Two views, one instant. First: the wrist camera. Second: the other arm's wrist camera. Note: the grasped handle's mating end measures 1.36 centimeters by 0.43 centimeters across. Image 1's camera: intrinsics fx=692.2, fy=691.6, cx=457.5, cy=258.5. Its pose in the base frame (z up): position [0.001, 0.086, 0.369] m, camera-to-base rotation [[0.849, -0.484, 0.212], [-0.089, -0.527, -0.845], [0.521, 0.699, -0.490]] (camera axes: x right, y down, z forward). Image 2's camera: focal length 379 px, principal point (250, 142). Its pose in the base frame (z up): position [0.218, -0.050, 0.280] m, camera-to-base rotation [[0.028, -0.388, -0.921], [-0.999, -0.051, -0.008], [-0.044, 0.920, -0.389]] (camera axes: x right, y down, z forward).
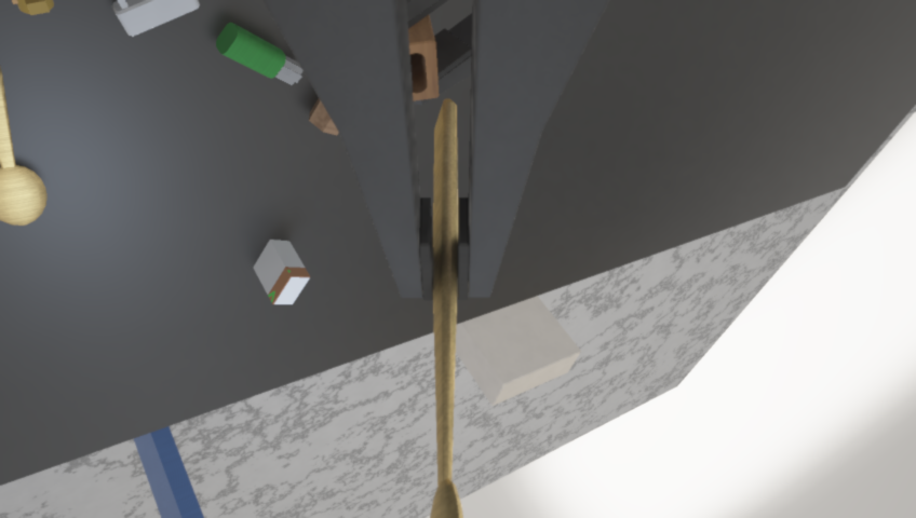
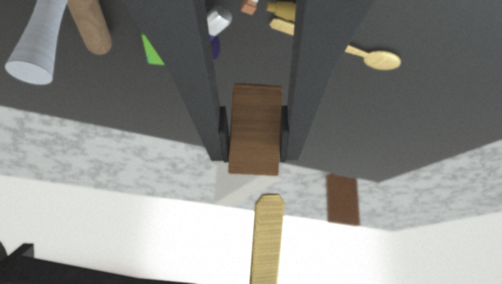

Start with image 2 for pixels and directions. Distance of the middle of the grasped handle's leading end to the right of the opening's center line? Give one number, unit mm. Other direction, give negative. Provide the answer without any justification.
8.2

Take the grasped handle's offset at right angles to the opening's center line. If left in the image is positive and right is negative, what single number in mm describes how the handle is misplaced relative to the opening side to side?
-8.2 mm

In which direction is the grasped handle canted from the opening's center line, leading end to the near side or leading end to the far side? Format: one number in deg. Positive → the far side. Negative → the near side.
-9

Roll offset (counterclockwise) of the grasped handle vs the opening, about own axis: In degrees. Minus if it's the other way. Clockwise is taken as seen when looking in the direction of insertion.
-16

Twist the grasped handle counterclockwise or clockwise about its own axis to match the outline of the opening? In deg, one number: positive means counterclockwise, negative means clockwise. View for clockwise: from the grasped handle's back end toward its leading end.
16

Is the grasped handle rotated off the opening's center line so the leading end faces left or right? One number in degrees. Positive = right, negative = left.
1

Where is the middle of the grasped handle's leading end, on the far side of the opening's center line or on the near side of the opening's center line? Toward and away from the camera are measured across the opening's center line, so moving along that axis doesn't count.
near side

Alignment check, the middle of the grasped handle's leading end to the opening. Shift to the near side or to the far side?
far side

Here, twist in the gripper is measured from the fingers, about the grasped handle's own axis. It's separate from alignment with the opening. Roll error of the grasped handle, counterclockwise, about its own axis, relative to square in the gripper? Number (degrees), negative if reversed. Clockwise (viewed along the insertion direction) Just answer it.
-14
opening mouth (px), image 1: (416, 73)
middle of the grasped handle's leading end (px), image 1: (445, 108)
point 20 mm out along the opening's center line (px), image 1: (426, 124)
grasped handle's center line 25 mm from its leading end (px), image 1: (445, 175)
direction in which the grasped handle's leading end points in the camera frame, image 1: [-0.01, -0.84, 0.54]
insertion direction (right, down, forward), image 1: [-0.17, -0.83, 0.53]
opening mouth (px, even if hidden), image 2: (252, 174)
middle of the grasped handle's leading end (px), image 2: (270, 194)
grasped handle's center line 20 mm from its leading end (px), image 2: (267, 239)
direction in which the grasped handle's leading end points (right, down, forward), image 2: [0.07, -0.99, -0.14]
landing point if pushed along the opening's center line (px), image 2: (271, 175)
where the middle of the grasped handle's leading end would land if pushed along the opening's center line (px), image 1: (441, 89)
